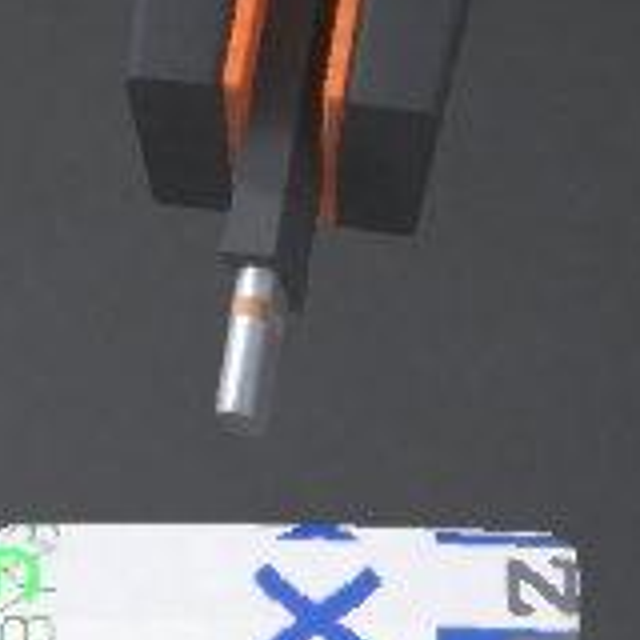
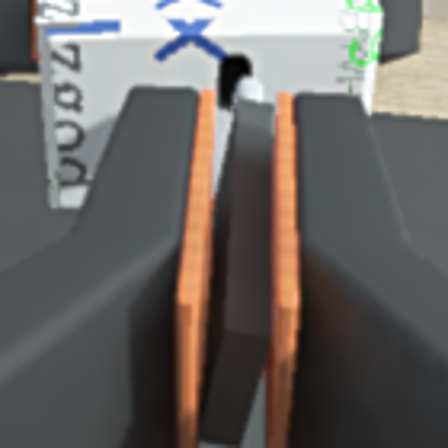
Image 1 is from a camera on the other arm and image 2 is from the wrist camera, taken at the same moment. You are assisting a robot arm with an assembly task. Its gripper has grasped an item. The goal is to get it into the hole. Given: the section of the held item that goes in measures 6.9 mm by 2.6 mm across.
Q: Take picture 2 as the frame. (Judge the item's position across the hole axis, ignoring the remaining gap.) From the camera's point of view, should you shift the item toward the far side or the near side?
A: The far side

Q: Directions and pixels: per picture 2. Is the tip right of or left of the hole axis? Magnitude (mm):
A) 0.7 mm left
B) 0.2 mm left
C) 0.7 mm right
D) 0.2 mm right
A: C

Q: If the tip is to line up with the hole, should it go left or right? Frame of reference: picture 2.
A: left

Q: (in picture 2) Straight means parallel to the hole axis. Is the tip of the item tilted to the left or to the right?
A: The tip is tilted to the right.

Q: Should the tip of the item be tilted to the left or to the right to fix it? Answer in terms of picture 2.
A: The tip should be tilted to the left.

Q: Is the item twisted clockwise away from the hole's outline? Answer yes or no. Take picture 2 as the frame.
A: Yes

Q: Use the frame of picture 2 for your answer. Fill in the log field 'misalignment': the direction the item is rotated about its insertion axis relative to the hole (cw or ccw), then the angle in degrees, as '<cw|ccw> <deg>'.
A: cw 9.8

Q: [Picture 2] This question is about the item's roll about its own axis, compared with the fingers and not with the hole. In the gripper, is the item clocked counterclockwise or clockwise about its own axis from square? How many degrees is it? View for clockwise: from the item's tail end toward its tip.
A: clockwise, 9.8°

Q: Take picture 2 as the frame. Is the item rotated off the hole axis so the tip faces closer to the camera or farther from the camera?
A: farther

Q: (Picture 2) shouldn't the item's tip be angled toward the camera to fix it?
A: yes

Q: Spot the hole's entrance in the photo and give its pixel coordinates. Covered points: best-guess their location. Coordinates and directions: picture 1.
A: (242, 552)

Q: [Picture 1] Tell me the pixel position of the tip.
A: (241, 424)

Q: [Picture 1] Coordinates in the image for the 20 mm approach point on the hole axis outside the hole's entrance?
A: (249, 287)

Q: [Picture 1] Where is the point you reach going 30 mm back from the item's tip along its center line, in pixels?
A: (305, 34)

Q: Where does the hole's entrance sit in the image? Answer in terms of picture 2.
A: (234, 84)

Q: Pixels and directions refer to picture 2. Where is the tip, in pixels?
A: (245, 106)

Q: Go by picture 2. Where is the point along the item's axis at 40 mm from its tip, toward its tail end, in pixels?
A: (235, 350)

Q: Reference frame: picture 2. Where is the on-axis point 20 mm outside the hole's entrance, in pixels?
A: (254, 199)

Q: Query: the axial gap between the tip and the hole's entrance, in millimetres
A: 8.3 mm

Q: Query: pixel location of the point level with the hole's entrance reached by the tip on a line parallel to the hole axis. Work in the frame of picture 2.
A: (237, 62)

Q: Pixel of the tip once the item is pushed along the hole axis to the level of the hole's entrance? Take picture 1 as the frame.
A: (238, 540)

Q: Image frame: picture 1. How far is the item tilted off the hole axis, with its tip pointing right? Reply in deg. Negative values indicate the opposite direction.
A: -7.2

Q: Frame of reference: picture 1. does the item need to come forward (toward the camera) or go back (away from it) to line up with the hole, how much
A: back, 2.8 mm
